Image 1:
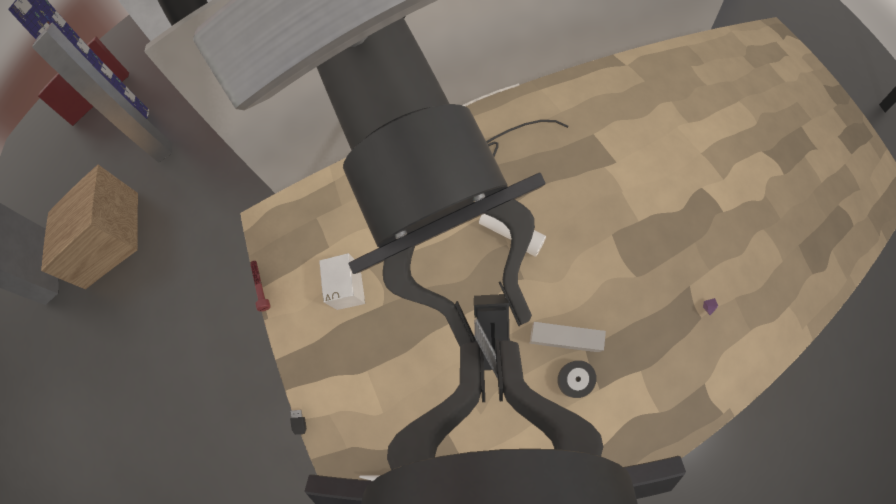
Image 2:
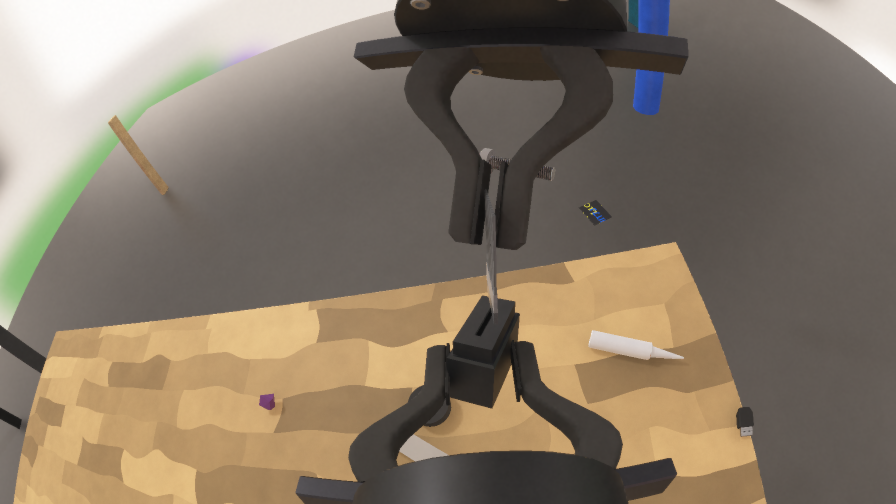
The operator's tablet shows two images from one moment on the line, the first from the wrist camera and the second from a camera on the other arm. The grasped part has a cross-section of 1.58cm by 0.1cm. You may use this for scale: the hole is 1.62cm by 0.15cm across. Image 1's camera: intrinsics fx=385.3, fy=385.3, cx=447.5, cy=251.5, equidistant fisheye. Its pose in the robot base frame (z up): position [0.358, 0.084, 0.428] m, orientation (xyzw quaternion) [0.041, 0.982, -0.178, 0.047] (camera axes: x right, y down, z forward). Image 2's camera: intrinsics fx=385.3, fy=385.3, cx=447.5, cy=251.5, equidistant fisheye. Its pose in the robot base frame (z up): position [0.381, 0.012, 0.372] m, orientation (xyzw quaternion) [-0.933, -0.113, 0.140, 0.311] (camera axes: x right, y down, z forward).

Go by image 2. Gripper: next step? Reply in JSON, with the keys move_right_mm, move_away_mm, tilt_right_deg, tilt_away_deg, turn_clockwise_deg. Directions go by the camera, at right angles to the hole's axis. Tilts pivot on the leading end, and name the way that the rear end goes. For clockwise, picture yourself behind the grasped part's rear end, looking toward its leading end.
{"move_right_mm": -1.6, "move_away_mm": 7.3, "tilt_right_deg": 2, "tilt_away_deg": 6, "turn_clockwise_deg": 25}
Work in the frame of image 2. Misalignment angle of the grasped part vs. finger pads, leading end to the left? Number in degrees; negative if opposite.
-0.2
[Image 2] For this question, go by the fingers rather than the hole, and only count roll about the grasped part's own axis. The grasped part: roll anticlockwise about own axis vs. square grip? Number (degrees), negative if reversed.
24.8
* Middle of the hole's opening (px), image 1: (493, 341)
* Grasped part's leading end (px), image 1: (484, 335)
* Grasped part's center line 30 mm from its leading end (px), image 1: (486, 355)
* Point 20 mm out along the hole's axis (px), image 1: (495, 359)
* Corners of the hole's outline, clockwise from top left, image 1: (490, 323), (494, 322), (495, 358), (492, 359)
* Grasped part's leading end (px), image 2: (492, 305)
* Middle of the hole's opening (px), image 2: (486, 320)
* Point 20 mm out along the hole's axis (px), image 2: (487, 263)
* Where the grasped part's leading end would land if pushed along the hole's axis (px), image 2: (491, 334)
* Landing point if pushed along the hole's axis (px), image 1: (483, 327)
